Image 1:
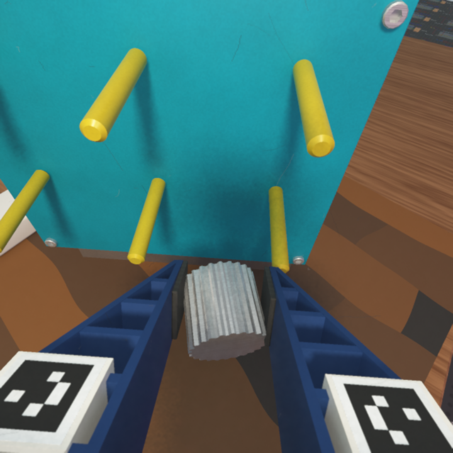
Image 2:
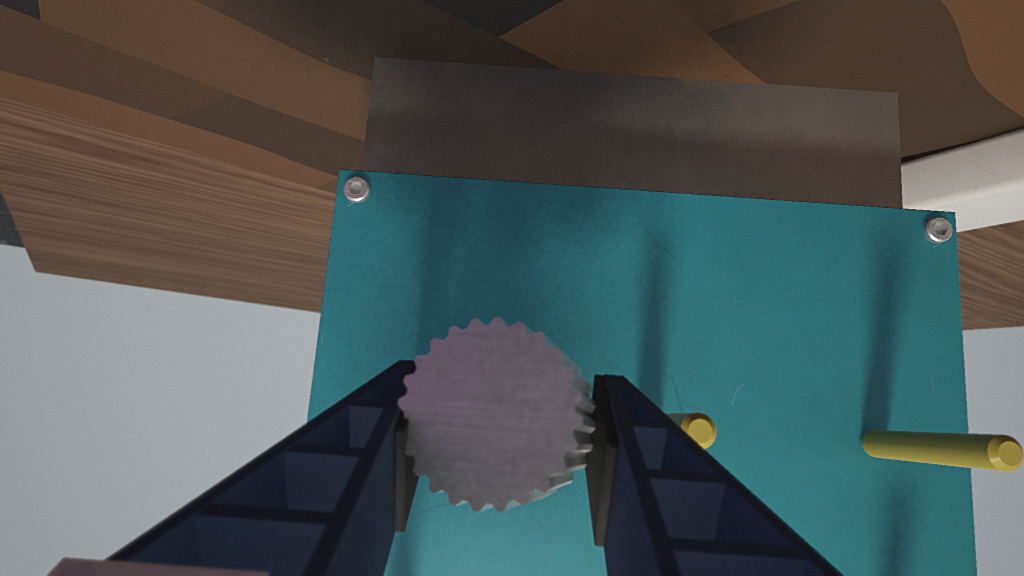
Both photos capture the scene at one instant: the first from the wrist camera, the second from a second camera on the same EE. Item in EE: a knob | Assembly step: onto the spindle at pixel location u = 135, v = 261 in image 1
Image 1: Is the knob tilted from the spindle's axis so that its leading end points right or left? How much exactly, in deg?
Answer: 13 deg left
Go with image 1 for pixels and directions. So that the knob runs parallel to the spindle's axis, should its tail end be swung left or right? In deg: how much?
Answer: 13 deg left
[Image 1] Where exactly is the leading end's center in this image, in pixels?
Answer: (218,280)
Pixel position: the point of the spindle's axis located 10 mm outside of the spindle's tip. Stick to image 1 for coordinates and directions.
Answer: (128,285)
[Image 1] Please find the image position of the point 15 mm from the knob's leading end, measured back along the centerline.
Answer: (224,321)
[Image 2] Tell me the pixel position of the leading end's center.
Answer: (522,419)
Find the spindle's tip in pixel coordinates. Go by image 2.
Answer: (700,431)
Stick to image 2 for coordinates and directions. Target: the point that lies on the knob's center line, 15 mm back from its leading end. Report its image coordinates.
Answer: (501,414)
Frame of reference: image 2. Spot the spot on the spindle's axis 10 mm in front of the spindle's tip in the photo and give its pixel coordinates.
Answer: (718,432)
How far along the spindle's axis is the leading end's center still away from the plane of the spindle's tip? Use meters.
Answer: 0.006 m
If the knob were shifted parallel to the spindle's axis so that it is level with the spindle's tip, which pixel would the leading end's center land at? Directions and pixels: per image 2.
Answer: (522,418)
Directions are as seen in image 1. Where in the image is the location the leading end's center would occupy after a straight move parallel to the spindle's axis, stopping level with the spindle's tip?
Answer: (219,267)
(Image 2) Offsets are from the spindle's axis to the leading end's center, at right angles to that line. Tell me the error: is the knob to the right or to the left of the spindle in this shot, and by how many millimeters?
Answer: To the left, 31 millimeters
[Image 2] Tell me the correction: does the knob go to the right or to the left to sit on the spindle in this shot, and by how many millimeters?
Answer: To the right, 31 millimeters
